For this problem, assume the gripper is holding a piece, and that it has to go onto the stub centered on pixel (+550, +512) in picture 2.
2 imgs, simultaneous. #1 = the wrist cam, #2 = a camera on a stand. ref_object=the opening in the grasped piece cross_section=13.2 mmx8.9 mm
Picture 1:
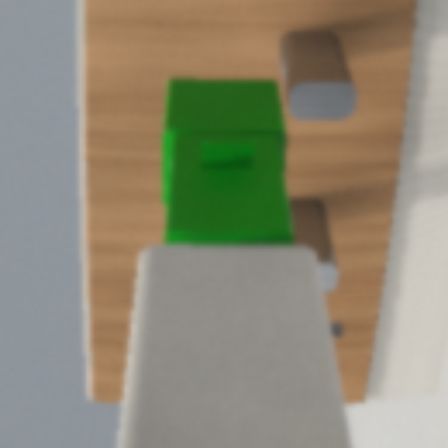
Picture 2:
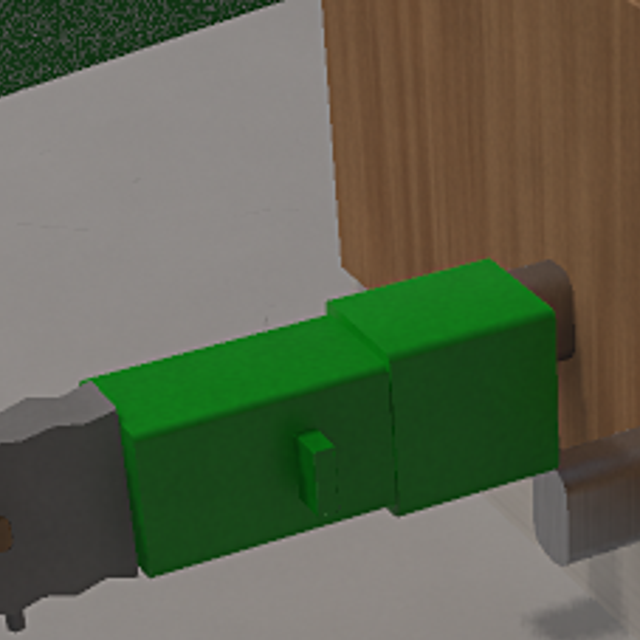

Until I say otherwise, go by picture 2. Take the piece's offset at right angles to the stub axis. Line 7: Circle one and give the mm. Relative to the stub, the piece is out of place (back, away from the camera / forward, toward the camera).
Forward, toward the camera, 8.1 mm
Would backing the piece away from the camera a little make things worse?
No
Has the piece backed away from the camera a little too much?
No
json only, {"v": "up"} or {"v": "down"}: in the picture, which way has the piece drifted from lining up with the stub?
{"v": "up"}
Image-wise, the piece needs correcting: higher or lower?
Lower
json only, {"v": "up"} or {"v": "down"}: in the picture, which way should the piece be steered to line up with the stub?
{"v": "down"}
